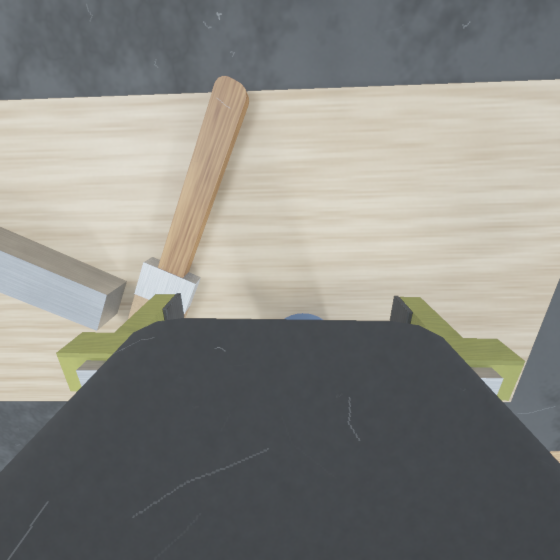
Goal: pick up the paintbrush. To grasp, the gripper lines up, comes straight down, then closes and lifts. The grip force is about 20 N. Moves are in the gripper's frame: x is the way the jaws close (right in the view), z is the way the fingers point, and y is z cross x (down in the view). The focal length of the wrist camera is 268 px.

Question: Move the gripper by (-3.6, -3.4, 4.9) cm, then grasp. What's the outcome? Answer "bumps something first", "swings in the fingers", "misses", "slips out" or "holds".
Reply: holds

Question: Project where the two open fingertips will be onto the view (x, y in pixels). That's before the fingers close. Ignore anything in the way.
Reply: (147, 224) and (315, 224)

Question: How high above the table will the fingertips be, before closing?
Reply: 0.8 cm
